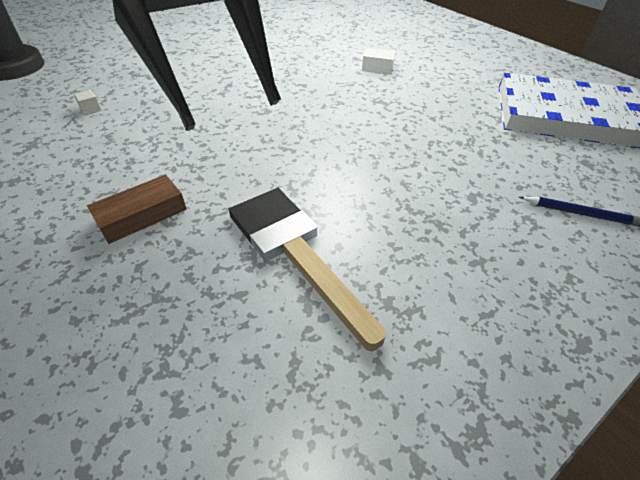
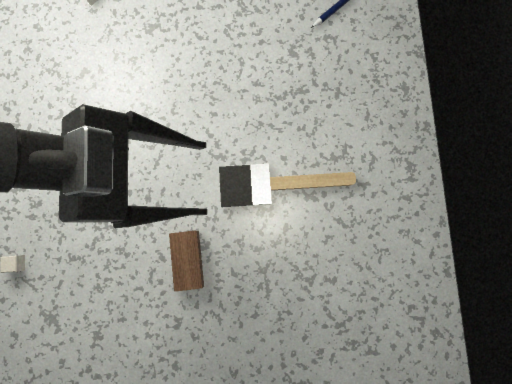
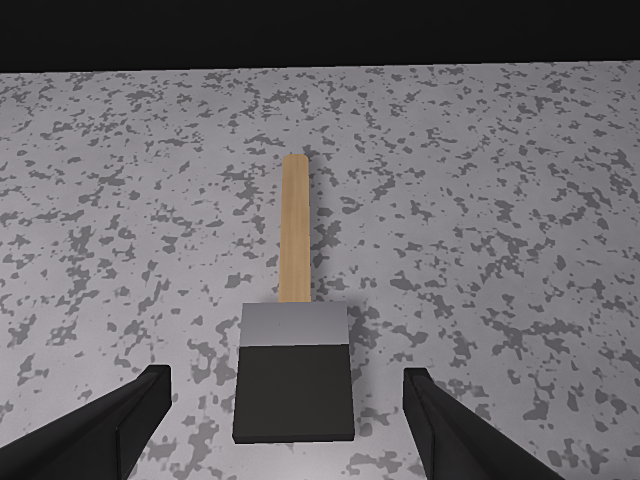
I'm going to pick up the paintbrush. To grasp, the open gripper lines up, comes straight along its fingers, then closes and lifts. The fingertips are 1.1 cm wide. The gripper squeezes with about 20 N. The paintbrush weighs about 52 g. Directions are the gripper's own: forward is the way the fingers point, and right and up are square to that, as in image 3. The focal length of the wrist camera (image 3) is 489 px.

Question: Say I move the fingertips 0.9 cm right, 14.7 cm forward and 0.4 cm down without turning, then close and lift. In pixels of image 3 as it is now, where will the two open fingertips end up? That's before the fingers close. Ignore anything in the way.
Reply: [259, 293] and [377, 294]

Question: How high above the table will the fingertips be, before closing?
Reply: -0.9 cm

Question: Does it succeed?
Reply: No

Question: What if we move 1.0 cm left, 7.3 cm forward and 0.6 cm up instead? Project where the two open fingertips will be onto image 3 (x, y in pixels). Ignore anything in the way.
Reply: [198, 307] and [355, 309]

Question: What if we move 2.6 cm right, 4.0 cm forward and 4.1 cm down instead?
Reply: [269, 443] and [448, 445]
